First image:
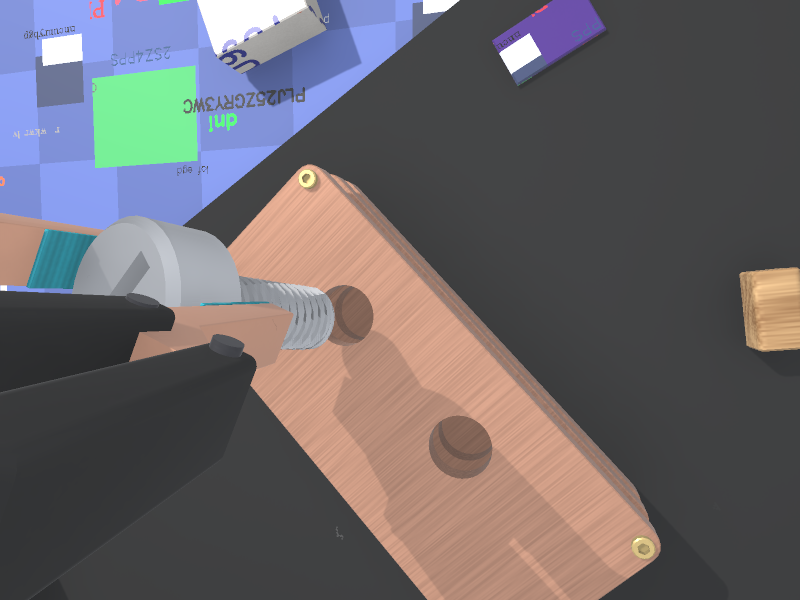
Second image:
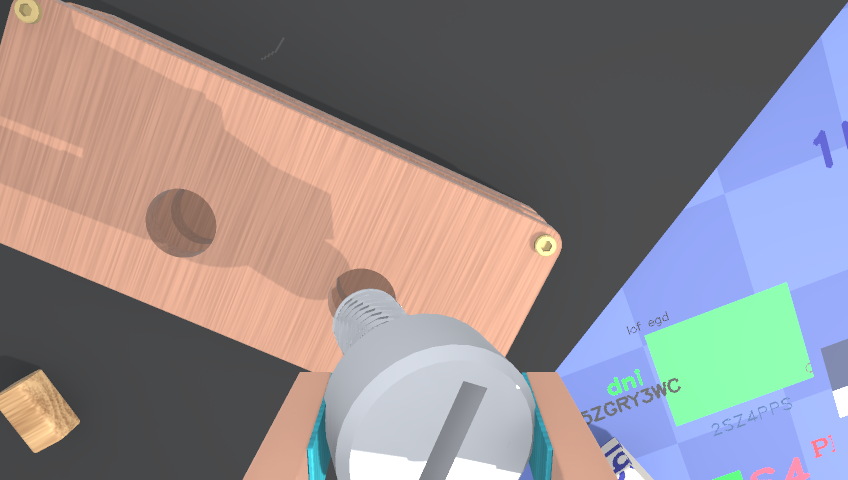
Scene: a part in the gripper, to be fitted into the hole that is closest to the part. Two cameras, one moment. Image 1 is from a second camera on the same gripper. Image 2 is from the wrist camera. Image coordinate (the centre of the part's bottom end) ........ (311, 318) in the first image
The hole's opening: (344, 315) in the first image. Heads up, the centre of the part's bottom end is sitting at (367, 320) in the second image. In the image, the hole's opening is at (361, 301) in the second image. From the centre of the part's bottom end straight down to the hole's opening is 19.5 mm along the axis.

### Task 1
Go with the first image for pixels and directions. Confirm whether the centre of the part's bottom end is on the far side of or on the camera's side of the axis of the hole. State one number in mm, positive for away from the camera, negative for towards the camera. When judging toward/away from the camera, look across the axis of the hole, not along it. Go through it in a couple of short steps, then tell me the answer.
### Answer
The first image: tip at (311, 318), hole at (344, 315)
The second image: tip at (367, 320), hole at (361, 301)
Let g be the gap along the axis, d the offset away from the first image's camera, and s the offset downward in the first image
s ≈ -1.2 mm
In the first image it looks 10.3 mm out along the axis: 0.36 g + 0.93 d + 0.01 s = 10.3
In the second image it looks 4.7 mm out along the axis: 0.34 g - 0.74 d - 0.58 s = 4.7
Solving: g = 19.5 mm, d = 3.5 mm
Answer: +3.5
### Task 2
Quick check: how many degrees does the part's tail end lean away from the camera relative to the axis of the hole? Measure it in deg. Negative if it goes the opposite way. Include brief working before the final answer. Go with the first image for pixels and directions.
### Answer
If it were straight, the part would be seen about 25° from end-on
It's seen about 40° from end-on
Its tail end leans 40 - 25 = 15° away from the camera, so its tip points towards the camera
Answer: +15
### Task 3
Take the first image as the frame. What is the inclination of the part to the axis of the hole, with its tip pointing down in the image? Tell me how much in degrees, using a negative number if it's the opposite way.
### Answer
+10
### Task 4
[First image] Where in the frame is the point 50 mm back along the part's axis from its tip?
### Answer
(171, 306)
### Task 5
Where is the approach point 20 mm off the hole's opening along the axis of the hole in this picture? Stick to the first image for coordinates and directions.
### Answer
(321, 320)
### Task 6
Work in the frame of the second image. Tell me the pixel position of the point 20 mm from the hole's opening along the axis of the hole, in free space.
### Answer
(354, 325)
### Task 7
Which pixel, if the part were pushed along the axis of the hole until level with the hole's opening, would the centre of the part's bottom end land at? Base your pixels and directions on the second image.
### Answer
(373, 298)
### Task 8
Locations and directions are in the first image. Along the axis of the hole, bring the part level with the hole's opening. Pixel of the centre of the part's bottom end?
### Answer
(334, 314)
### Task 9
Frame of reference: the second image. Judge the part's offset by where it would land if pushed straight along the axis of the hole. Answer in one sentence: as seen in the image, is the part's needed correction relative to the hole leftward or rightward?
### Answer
Its needed correction is leftward.
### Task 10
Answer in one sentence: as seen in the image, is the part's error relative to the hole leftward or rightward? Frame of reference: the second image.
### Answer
Its error is rightward.
